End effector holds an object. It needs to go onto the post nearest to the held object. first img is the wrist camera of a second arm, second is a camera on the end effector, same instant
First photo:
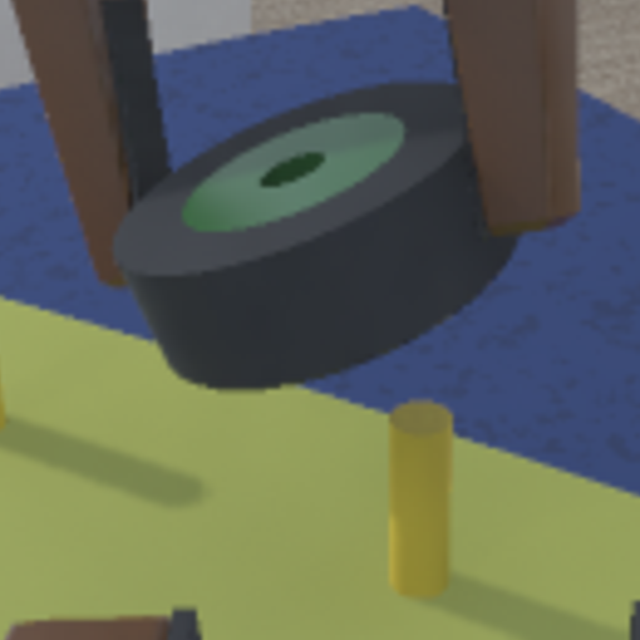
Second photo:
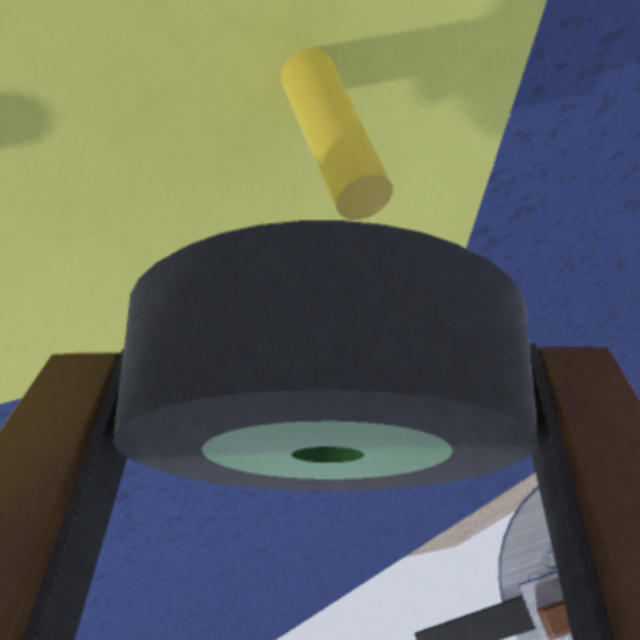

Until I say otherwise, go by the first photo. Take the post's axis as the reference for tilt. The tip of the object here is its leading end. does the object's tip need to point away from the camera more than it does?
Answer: yes
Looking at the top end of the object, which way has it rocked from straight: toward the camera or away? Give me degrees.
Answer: Away from the camera, 2°
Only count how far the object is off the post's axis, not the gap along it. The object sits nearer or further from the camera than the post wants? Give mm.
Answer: Further, 3.4 mm.
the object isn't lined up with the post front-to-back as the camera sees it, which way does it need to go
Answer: forward, toward the camera
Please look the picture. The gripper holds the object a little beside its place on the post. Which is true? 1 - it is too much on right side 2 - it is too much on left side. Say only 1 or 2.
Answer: 2
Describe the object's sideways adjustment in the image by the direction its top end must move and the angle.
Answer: Right, 20°
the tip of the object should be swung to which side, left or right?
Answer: left
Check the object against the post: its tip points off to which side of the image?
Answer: Right
